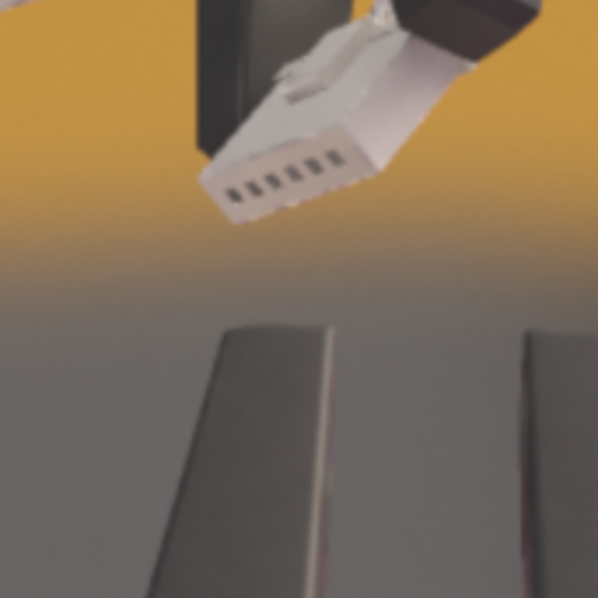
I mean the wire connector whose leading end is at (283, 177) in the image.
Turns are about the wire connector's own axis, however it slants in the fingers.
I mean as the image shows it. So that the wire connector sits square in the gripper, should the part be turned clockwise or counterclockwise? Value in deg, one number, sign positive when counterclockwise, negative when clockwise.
7.5
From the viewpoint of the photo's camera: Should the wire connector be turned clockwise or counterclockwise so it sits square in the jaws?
counterclockwise
